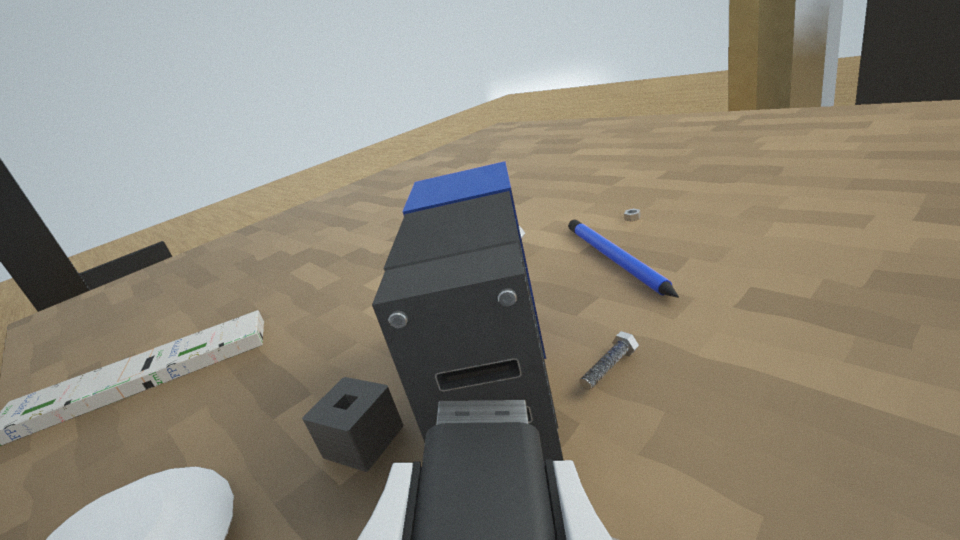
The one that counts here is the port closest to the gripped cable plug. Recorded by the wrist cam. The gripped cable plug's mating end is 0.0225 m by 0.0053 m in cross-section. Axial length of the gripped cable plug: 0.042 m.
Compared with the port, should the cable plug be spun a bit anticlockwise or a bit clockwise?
anticlockwise
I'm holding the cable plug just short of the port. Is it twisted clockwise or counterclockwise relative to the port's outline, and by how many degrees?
Clockwise, 12 degrees.
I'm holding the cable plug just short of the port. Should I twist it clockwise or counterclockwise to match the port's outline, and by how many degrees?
Counterclockwise, 12 degrees.
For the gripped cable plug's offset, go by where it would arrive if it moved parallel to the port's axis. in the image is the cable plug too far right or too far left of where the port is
too far right
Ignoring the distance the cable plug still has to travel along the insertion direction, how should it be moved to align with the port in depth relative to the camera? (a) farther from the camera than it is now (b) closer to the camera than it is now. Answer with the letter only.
b
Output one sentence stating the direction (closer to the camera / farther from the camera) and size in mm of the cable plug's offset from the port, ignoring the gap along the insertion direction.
The cable plug is 1 mm farther from the camera.
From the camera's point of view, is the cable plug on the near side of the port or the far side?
The far side.
